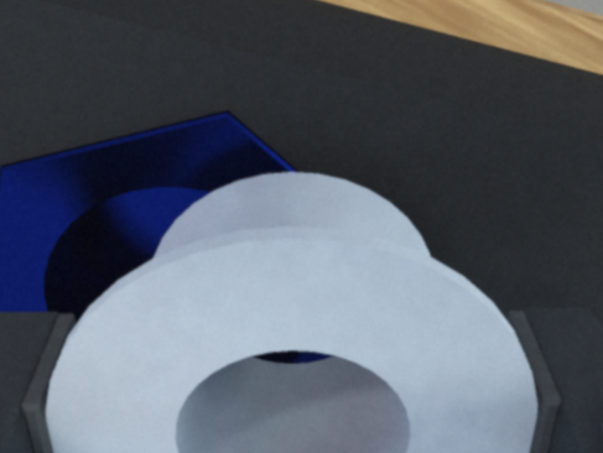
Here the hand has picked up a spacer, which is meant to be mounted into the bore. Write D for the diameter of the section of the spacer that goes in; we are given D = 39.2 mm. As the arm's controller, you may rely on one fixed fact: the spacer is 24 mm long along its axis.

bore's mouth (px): (181, 304)
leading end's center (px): (292, 295)
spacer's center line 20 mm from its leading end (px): (293, 410)
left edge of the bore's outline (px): (43, 286)
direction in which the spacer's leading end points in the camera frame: [-0.02, -0.46, 0.89]
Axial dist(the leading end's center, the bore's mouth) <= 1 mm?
no
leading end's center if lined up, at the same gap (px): (175, 327)
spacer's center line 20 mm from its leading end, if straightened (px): (288, 409)
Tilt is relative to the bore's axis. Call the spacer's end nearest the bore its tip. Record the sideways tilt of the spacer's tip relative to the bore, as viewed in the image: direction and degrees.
Left, 1.5°
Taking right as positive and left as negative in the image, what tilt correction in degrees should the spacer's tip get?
1.5°
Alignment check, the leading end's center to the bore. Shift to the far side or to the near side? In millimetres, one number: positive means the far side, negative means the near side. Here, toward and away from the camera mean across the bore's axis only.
8
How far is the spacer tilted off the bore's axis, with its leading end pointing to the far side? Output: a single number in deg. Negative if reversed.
0.0
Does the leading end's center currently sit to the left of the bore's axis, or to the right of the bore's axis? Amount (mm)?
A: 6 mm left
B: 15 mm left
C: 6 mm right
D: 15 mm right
D
